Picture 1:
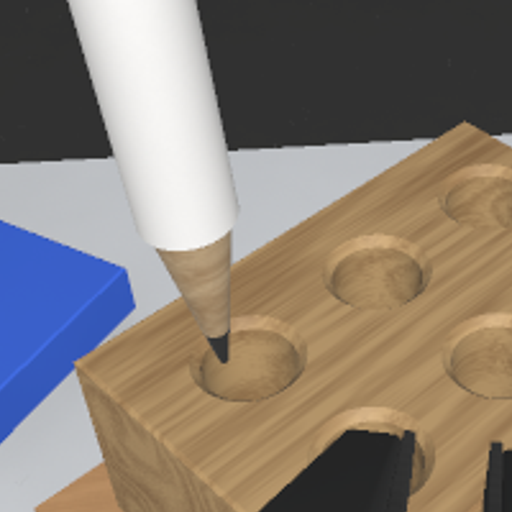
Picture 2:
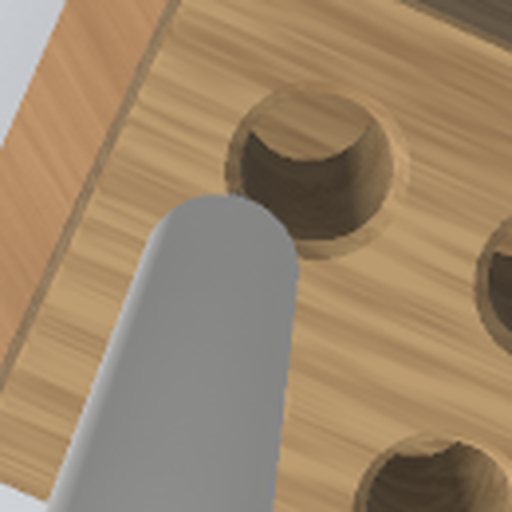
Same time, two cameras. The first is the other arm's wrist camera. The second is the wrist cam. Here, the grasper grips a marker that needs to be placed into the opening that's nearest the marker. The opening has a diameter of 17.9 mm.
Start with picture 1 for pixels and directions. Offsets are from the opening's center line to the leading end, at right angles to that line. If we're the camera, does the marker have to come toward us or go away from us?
away from us
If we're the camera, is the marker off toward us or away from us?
toward us
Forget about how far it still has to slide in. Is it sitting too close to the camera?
Yes
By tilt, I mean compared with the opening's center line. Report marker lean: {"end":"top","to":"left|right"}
{"end":"top","to":"left"}
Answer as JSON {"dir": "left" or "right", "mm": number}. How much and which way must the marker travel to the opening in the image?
{"dir": "right", "mm": 4.2}
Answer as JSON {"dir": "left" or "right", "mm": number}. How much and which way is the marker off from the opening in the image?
{"dir": "left", "mm": 4.2}
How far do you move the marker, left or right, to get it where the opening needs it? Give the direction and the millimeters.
4.2 mm right
